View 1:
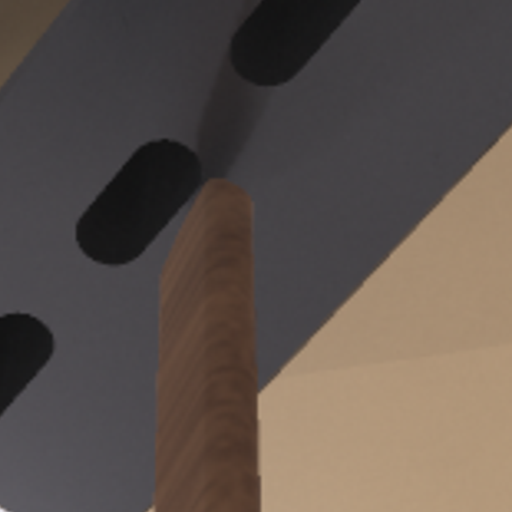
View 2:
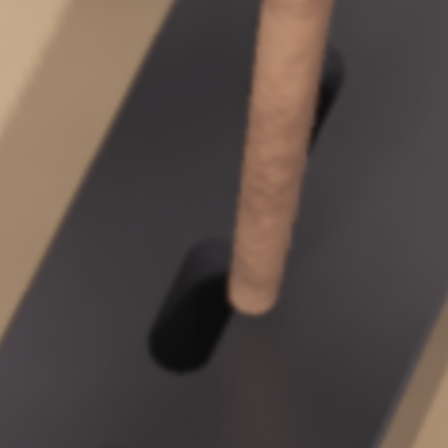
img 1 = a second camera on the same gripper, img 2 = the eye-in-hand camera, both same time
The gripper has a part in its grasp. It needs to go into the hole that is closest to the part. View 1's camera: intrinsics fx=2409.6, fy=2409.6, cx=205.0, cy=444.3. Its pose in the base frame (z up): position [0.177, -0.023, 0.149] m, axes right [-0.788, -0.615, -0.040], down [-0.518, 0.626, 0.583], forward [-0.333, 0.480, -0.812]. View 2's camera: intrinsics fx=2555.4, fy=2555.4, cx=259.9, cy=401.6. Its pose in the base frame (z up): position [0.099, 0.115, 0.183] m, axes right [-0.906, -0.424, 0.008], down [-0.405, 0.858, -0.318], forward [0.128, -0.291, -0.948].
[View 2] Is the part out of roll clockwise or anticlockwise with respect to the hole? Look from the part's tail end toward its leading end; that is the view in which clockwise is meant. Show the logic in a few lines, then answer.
Across its leading end, its midline runs from [246, 266] to [273, 273]
Matched to the hole, that would run from [247, 264] to [273, 275]
So it's rolled about 11° anticlockwise
So: Anticlockwise
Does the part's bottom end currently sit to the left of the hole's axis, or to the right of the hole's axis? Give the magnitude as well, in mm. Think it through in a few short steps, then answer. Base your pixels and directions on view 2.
Leading end at [260, 269], hole at [199, 305]
Gap along the axis ≈ 2.6 mm
Pushed straight in, it lands at [259, 281]
Its miss has a component of 60.7 px to the right
Scale that way ≈ 12.86 px/mm
Offset = 60.7 / 12.86 = 4.7 mm
So: Right, 4.7 mm
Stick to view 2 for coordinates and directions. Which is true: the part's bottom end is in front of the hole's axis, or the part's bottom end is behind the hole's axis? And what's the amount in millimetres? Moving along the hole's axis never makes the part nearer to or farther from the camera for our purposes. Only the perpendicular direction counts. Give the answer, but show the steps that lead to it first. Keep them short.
View 2: leading end at [260, 269], hole at [199, 305]
View 1: leading end at [205, 212], hole at [138, 203]
Let g be the gap along the axis, d the offset away from view 2's camera, and s the offset to the right in view 2
s ≈ 4.7 mm
In view 2 it looks 2.5 mm out along the axis: 0.35 g + 0.93 d - 0.03 s = 2.5
In view 1 it looks 0.0 mm out along the axis: 0.5 g - 0.86 d + 0.08 s = 0.0
Solving: g = 2.5 mm, d = 1.9 mm
So: Behind, 1.9 mm
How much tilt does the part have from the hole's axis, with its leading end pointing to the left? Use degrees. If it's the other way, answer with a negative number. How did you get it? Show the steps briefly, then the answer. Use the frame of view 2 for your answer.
Leading end at [260, 269]
30 mm back along its center line: [283, 107]
If it were straight, that would be at [263, 102]
The difference has a component of 19.9 px to the right
At about 15.2 px/mm, that's 19.9 / 15.2 = 1.3 mm
Its tail end leans asin(1.3 / 30) = 2° that way, so its leading end points to the left
So: 2
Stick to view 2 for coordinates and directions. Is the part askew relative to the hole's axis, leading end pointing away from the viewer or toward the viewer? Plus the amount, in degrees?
Away, 1 degree
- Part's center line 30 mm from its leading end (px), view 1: [205, 467]
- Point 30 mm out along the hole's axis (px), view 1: [107, 444]
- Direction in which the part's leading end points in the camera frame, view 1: [0.00, -0.60, 0.80]
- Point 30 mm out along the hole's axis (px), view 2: [192, 145]
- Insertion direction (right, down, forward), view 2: [-0.01, 0.32, 0.95]
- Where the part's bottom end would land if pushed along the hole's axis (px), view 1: [207, 194]
